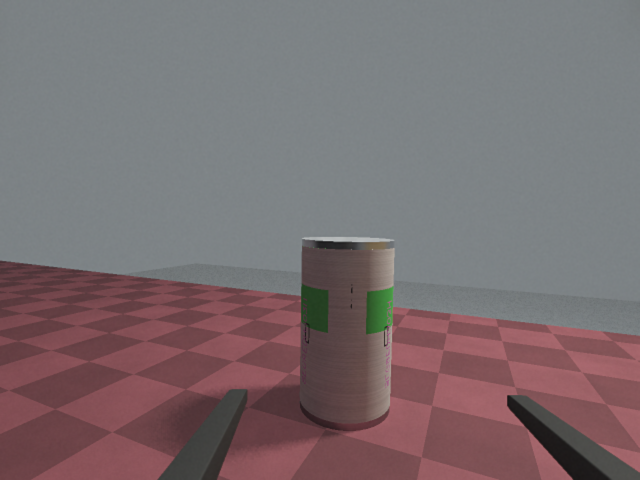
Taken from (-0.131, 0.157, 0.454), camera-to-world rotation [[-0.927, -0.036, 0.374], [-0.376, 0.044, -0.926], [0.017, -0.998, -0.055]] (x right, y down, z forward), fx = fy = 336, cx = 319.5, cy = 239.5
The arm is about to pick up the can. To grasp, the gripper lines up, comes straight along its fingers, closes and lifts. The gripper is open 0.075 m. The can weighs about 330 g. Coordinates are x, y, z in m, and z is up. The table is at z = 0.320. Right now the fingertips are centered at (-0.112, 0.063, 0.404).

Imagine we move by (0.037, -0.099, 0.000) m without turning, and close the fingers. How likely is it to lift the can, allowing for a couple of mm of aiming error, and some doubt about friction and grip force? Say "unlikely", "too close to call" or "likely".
unlikely

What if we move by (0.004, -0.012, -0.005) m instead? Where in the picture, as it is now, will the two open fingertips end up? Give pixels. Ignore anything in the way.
(257, 388) and (486, 393)

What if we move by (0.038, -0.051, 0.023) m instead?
(242, 279) and (402, 282)
